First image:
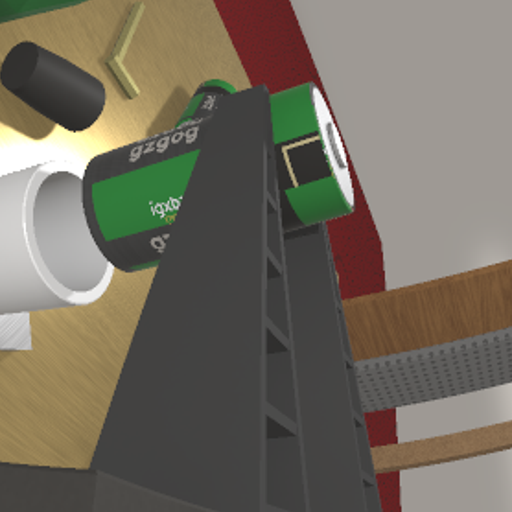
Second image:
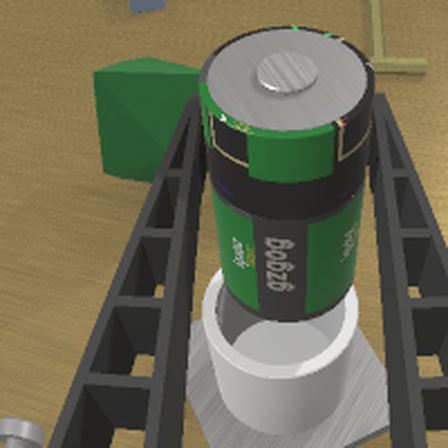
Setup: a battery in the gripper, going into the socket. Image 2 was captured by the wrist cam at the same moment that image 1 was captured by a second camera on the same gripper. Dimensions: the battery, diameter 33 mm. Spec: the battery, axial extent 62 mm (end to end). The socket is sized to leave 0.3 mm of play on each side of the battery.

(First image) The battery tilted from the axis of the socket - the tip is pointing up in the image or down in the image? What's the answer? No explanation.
down

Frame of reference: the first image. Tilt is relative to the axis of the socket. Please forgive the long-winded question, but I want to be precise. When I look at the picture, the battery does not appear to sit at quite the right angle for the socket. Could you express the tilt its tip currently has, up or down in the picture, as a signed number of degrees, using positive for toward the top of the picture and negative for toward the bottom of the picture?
-2.7°

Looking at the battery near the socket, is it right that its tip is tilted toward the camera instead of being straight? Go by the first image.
Yes

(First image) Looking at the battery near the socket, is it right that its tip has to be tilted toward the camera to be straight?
No

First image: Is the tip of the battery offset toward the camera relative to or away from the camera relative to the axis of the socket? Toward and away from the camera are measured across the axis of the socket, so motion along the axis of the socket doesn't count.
away

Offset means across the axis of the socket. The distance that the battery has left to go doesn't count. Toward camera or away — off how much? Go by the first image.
4.9 mm away from the camera.
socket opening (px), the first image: (74, 231)
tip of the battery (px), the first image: (117, 213)
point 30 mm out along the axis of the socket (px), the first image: (168, 209)
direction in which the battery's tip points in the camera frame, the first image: [-0.93, 0.31, 0.20]
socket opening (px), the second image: (280, 306)
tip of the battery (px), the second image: (288, 266)
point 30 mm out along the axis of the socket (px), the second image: (278, 243)
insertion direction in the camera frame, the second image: [0.00, 0.74, 0.67]
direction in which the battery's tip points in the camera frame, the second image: [0.00, 0.78, 0.62]
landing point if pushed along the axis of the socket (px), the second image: (288, 290)
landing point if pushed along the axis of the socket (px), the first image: (82, 221)

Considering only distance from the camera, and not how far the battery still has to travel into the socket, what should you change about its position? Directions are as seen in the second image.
Move it closer to the camera

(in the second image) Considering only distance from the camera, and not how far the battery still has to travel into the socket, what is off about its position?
It is too far from the camera
